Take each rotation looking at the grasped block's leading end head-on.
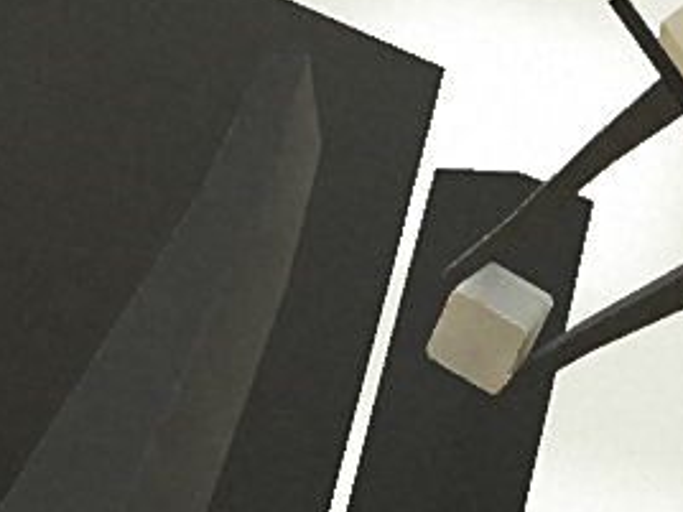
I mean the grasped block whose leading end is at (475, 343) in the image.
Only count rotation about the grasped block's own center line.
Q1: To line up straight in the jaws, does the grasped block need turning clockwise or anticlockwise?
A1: Clockwise
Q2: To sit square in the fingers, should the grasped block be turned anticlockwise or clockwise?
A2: Clockwise
